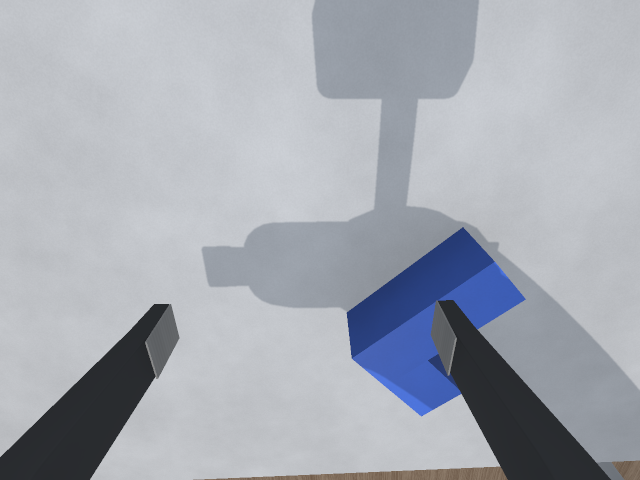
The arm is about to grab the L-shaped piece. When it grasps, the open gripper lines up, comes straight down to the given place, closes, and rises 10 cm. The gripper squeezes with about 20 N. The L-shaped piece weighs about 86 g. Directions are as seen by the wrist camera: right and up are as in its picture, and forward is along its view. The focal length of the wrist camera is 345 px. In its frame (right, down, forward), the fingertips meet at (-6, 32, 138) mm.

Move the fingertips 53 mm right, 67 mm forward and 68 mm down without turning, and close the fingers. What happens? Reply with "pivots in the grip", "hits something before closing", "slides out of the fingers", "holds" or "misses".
misses

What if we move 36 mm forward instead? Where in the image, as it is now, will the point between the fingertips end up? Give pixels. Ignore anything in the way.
(307, 303)

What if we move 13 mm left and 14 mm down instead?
(270, 355)

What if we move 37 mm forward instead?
(307, 302)

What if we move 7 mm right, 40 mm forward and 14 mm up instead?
(320, 274)

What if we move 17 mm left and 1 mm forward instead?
(262, 319)

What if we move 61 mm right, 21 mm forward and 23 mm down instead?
(438, 359)
